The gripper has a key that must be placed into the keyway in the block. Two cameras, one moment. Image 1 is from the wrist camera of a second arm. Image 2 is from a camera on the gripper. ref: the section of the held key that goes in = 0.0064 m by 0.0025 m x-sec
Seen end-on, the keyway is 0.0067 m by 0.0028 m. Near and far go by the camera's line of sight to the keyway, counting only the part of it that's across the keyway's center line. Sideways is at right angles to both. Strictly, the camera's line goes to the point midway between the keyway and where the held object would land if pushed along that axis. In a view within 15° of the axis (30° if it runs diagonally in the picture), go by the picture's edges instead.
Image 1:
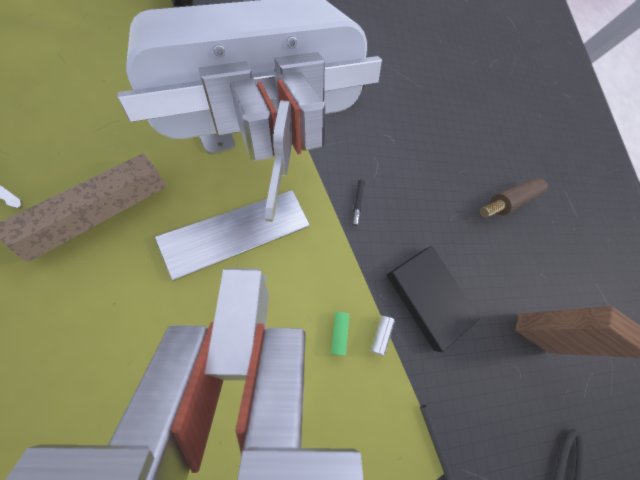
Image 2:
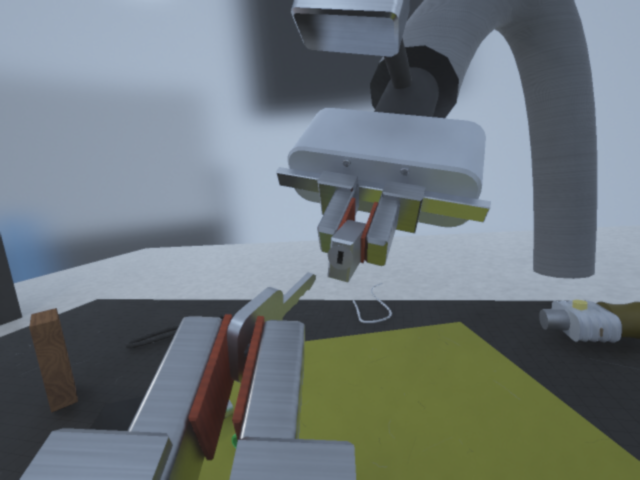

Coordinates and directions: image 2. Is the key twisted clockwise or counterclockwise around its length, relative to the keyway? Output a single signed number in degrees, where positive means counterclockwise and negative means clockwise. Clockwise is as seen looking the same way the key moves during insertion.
0

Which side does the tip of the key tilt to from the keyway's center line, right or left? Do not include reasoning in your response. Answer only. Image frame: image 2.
Right

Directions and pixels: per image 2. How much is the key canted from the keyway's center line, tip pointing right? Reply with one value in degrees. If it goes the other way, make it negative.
3

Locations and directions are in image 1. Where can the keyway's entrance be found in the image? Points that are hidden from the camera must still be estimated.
[247, 277]

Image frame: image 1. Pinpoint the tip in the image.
[268, 220]

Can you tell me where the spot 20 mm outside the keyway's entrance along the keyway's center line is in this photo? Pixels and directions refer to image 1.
[254, 222]

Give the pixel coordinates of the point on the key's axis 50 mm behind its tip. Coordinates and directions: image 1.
[287, 120]

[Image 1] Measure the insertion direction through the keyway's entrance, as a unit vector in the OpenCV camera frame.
[-0.02, 0.88, -0.47]

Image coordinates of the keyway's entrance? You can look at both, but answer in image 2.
[340, 257]

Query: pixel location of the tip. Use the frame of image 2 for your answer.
[313, 276]

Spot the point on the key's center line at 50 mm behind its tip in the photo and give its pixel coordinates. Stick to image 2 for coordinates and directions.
[233, 357]

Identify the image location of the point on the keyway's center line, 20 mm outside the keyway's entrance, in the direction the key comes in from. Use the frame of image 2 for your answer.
[325, 277]

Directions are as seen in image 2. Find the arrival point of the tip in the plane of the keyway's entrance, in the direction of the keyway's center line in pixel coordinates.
[330, 255]

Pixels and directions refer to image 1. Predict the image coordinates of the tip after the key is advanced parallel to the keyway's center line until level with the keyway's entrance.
[262, 278]
